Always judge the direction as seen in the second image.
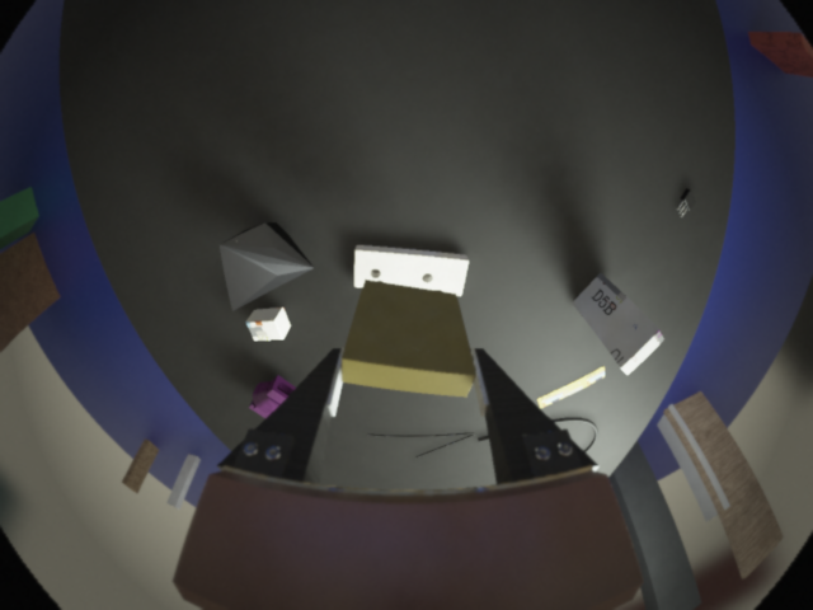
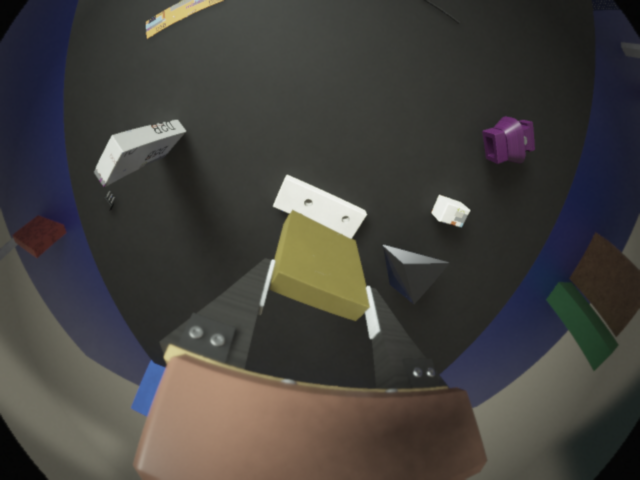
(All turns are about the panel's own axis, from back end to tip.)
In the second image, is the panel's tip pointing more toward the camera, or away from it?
Away

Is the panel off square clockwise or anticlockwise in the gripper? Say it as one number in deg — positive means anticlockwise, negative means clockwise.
-9.7

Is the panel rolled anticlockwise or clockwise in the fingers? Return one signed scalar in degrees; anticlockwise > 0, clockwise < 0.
-9.7
